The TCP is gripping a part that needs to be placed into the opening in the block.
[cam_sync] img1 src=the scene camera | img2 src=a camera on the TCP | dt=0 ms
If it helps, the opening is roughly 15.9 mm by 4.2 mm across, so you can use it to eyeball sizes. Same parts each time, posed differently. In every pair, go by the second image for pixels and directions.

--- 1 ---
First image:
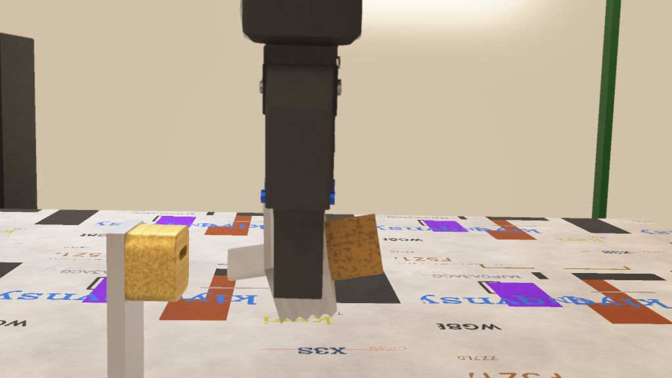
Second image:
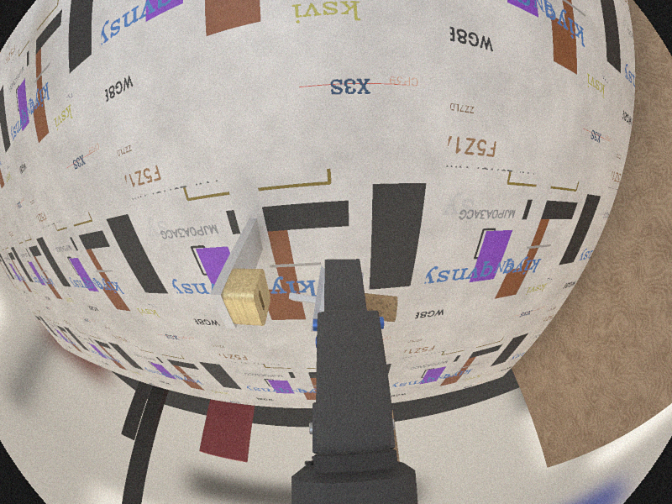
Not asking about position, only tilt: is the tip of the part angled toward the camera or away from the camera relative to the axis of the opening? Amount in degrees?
Away, 6 degrees

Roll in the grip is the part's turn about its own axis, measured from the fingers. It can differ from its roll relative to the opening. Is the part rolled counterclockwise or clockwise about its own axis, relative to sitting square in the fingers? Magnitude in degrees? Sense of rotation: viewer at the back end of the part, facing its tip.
Counterclockwise, 29 degrees

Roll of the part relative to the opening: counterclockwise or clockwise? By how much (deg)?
Counterclockwise, 38 degrees

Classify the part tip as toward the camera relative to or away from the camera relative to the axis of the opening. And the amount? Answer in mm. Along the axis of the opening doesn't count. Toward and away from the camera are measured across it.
Away, 3.5 mm
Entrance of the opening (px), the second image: (261, 300)
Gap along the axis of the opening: 18.1 mm

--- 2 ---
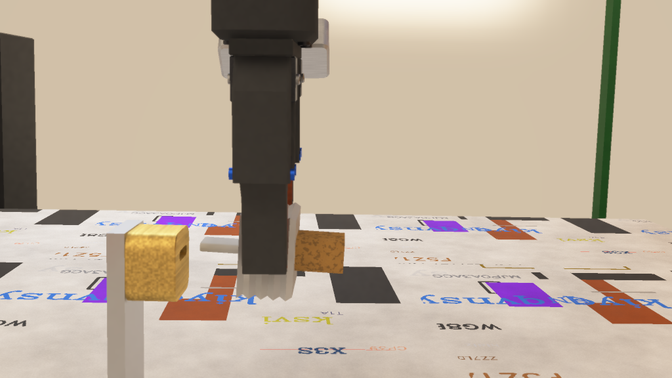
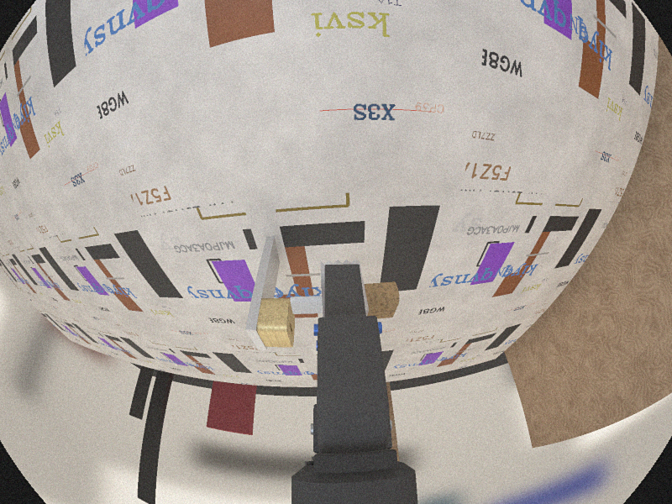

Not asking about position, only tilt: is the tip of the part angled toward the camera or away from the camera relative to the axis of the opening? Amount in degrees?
Toward, 2 degrees

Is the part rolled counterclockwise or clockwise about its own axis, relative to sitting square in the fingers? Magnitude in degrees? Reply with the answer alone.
0 degrees

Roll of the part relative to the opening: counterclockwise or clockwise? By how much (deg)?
Counterclockwise, 1 degree

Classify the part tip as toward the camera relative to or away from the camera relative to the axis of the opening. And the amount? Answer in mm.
Toward, 20.7 mm
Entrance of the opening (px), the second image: (290, 327)
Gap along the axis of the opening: 3.9 mm

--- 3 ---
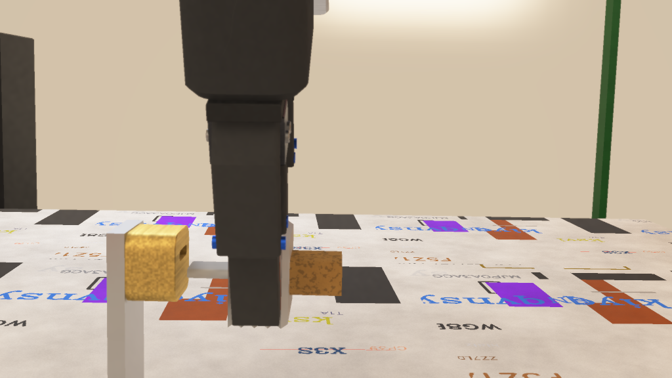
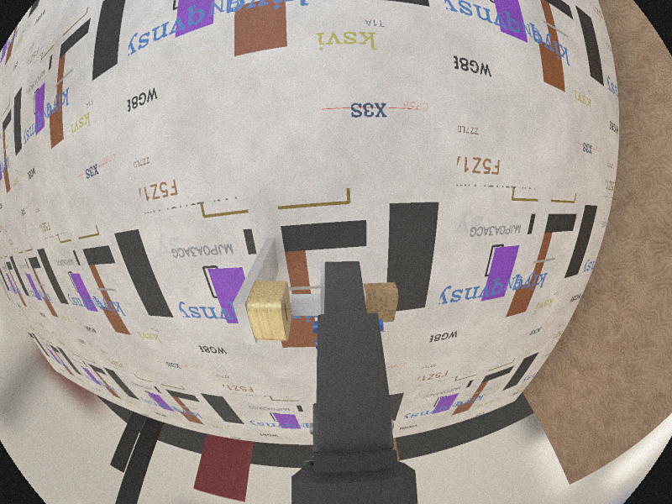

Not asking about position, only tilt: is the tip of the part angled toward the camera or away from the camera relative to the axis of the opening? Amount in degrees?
0 degrees

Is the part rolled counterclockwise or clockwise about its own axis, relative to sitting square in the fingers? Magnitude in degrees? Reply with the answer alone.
Clockwise, 18 degrees

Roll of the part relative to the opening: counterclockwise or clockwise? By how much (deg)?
Counterclockwise, 1 degree

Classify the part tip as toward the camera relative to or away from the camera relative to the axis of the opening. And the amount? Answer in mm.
Away, 4.9 mm
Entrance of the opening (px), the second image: (286, 313)
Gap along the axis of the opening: 2.7 mm

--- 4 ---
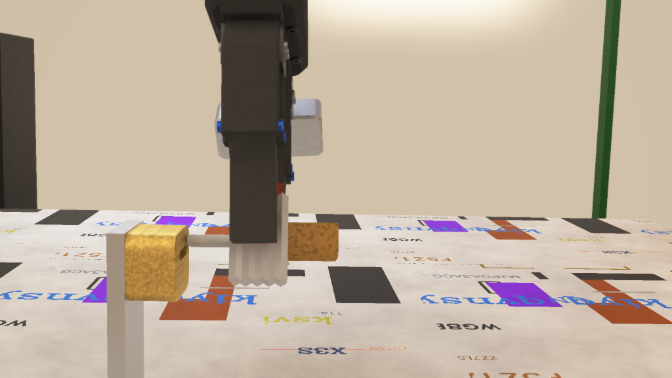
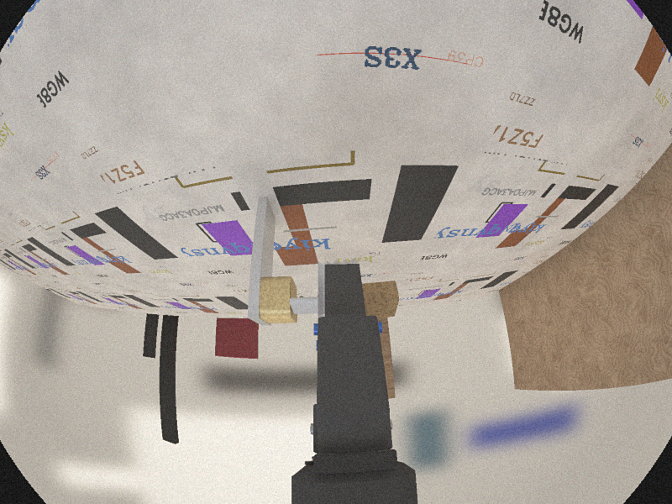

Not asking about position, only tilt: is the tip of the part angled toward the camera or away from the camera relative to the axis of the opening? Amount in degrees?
Away, 3 degrees

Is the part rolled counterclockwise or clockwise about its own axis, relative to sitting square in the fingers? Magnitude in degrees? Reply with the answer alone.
Counterclockwise, 2 degrees

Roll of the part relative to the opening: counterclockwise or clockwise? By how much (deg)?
Clockwise, 18 degrees

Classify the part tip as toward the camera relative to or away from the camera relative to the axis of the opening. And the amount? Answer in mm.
Toward, 10.7 mm
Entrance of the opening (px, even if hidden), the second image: (293, 305)
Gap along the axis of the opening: 0.6 mm

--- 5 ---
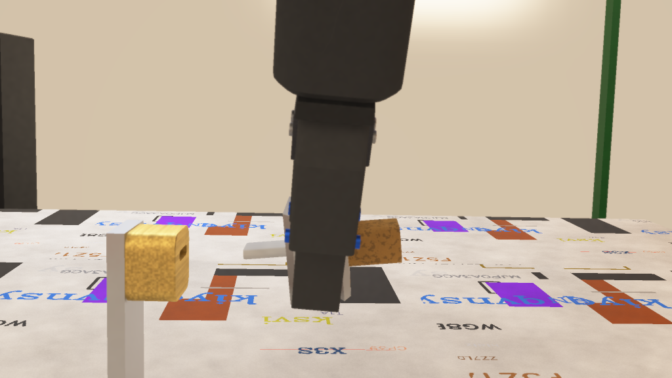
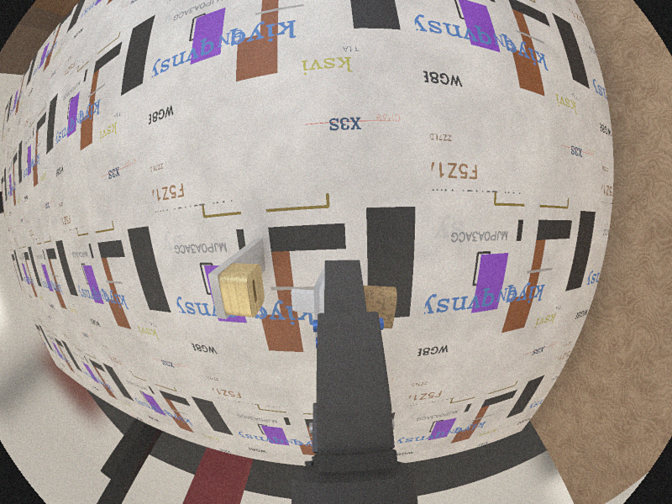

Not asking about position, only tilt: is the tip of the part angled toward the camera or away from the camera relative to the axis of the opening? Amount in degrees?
Away, 5 degrees

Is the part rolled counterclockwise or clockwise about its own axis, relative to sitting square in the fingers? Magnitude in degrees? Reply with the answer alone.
Clockwise, 25 degrees

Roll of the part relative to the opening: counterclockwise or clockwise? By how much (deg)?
Counterclockwise, 2 degrees

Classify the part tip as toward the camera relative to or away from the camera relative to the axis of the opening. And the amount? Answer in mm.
Toward, 0.1 mm
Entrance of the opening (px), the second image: (254, 291)
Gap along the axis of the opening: 25.0 mm

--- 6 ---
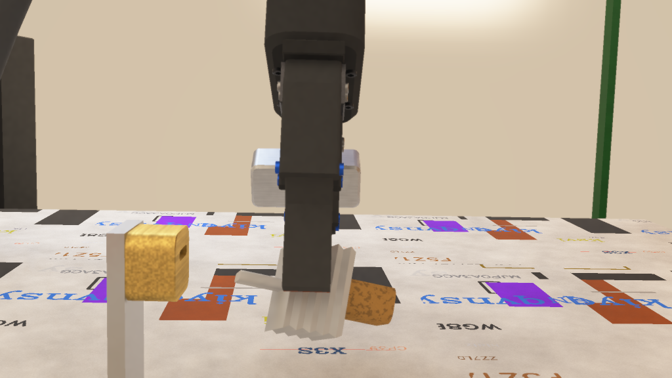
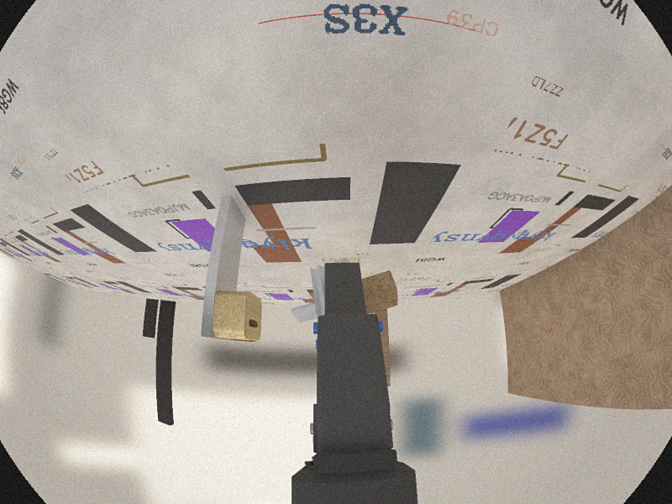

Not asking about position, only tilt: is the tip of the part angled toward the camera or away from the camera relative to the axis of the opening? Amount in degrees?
Away, 9 degrees

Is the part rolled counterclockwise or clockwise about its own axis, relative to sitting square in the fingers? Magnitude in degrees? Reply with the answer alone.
Counterclockwise, 2 degrees

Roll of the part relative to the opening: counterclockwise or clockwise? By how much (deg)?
Clockwise, 21 degrees

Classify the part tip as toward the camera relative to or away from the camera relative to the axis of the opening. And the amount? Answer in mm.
Away, 11.1 mm
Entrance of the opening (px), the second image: (253, 323)
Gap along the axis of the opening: 22.9 mm
